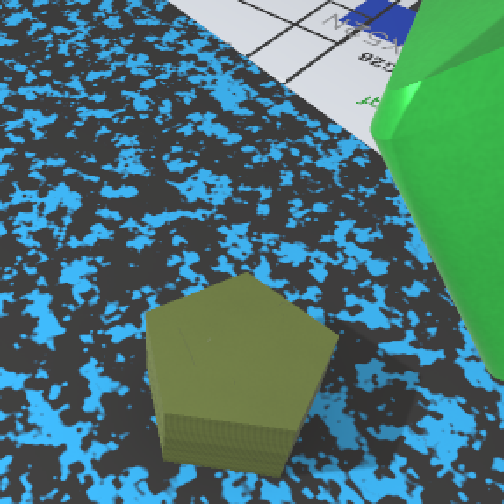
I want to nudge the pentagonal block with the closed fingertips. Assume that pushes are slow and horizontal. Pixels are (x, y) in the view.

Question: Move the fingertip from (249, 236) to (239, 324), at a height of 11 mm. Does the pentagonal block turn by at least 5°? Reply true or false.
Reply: false
